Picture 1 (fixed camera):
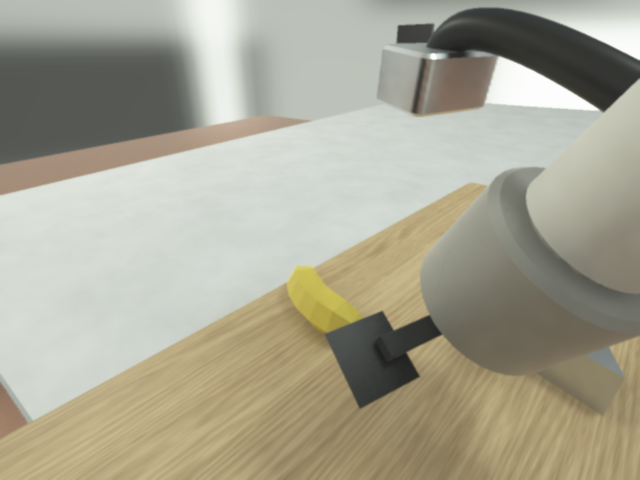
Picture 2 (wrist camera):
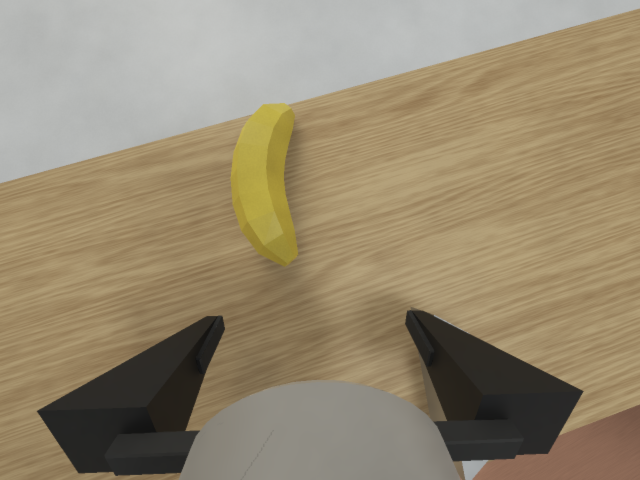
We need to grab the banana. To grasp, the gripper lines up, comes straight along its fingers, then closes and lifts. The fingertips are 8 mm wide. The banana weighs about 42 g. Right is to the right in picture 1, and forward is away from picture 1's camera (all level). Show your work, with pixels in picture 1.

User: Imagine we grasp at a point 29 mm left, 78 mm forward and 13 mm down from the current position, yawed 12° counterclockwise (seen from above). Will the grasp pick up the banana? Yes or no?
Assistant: Open fingertips: (319, 306) and (396, 263)
Their height above the table: 11 mm
Way in: a finger hits the banana at (329, 299).
Answer: No
